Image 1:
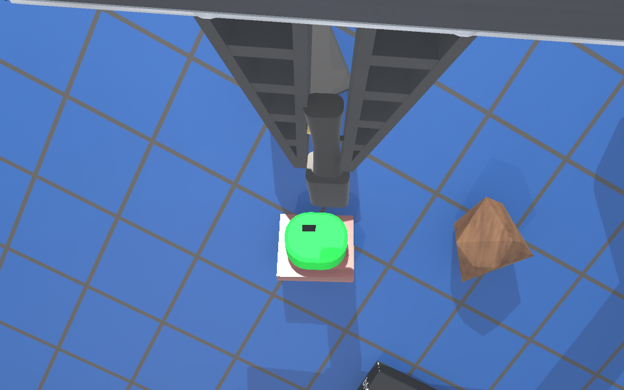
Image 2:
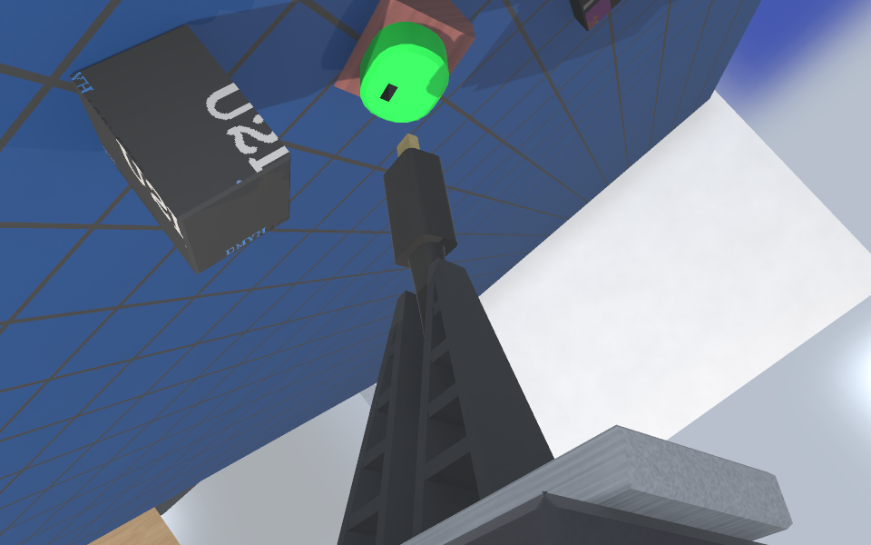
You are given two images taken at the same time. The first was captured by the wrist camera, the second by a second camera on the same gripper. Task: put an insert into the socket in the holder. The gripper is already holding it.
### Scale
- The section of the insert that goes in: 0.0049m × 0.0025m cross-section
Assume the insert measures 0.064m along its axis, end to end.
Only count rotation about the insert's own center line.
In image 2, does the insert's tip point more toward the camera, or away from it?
away
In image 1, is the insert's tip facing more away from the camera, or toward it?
away
